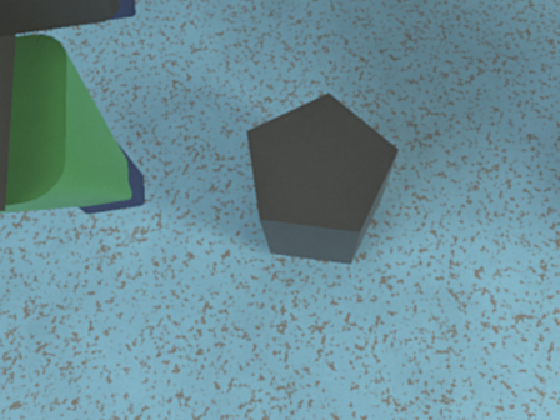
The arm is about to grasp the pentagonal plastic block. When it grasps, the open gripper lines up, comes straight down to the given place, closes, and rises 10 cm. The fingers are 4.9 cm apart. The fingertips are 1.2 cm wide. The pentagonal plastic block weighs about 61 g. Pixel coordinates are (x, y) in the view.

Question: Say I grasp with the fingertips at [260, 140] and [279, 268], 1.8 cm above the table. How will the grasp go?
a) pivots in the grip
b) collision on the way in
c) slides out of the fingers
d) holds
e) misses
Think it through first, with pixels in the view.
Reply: Way in: clear.
The fingers overlap it by 2.4 cm from their tips.
Width at the pads: 3.5 cm
Once gripped, the pads press on it about 20° from head-on.
Weight: about 61 g
Center of mass: [318, 187], 1.9 cm horizontally from the middle of where it's gripped
The pads can hold that.
Answer: d
